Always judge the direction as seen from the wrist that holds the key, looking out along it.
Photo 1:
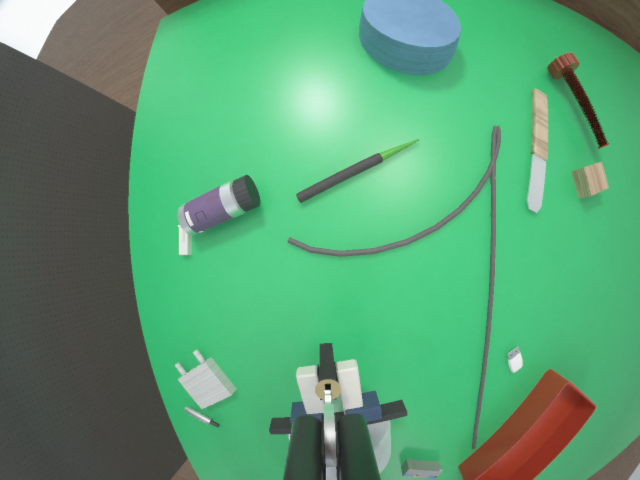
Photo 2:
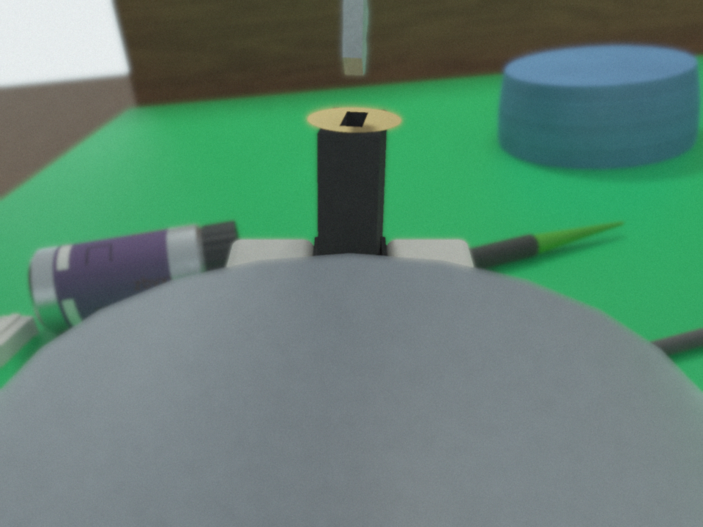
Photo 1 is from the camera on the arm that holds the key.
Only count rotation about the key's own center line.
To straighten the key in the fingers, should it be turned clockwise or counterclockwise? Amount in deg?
0 degrees
